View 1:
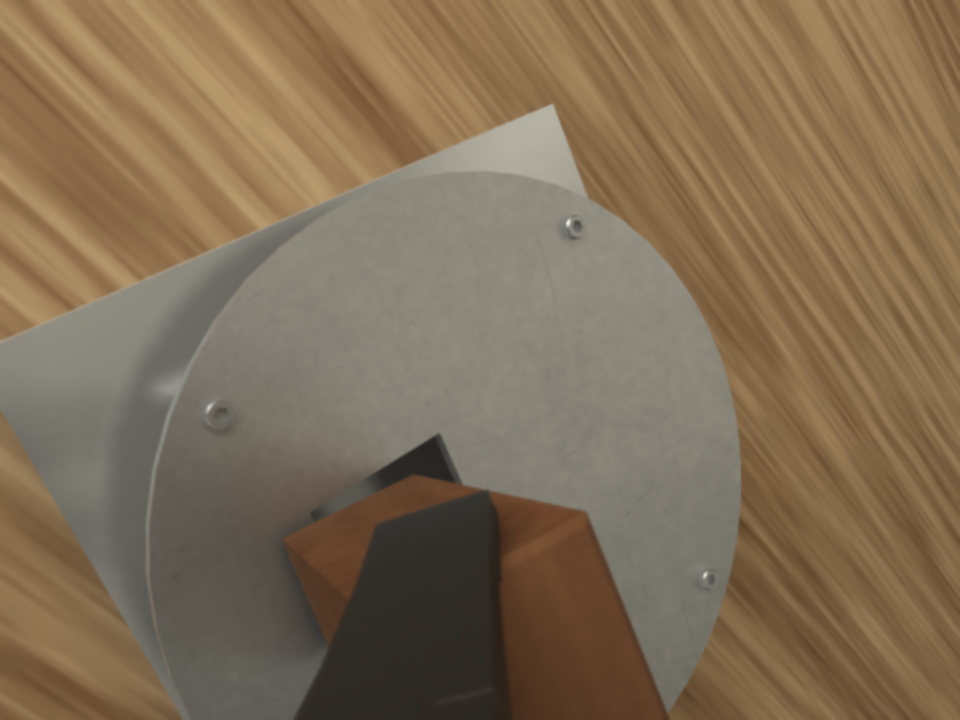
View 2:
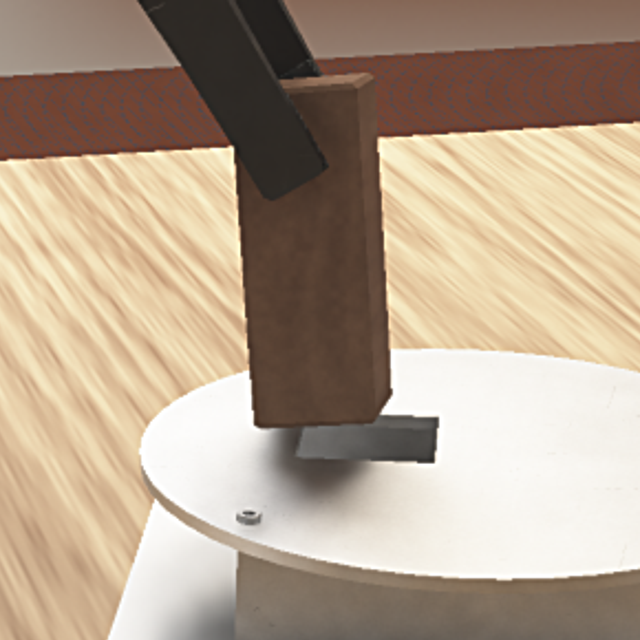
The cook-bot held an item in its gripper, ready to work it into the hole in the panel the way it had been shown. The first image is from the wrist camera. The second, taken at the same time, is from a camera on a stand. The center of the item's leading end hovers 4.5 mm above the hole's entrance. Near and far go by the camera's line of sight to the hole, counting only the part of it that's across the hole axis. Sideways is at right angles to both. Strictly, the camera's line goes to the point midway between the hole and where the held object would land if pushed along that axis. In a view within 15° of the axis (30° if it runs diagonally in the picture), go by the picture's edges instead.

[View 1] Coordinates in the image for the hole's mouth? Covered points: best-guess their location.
[408, 537]
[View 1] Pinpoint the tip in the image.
[376, 570]
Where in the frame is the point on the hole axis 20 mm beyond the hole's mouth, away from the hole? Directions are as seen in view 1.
[457, 558]
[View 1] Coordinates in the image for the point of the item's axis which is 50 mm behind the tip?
[466, 630]
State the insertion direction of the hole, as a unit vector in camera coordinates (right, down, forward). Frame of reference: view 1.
[-0.51, -0.02, 0.86]
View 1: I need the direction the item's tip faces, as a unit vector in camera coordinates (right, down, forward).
[-0.36, 0.06, 0.93]
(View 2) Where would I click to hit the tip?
[324, 415]
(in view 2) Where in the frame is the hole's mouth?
[368, 436]
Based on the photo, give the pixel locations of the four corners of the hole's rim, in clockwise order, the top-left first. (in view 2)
[305, 410], [439, 416], [435, 463], [294, 457]
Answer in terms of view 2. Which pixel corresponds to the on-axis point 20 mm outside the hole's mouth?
[372, 350]
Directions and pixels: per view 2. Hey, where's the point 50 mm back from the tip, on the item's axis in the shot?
[309, 189]
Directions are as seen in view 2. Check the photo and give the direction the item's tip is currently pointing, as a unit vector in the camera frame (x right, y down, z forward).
[0.10, 0.95, 0.31]
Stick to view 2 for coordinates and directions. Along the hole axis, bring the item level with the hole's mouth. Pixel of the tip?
[323, 434]
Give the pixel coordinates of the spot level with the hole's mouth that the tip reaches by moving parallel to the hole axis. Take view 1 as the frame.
[366, 564]
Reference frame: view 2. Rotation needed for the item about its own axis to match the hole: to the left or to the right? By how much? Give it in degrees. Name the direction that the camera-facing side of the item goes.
right, 5°
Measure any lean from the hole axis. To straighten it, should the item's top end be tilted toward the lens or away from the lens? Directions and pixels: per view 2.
Toward the lens, 9 degrees.
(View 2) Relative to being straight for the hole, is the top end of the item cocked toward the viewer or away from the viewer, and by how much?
Away from the viewer, 9°
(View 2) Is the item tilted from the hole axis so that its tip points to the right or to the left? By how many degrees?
right, 6°
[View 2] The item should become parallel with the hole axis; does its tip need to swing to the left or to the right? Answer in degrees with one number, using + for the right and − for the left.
-6
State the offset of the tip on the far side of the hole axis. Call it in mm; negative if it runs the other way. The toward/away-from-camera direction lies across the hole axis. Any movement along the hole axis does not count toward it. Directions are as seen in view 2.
+1
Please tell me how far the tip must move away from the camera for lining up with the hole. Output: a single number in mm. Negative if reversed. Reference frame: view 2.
-1
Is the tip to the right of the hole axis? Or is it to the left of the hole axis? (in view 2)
left
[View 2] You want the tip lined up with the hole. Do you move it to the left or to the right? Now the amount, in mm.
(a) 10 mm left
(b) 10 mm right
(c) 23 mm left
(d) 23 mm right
b
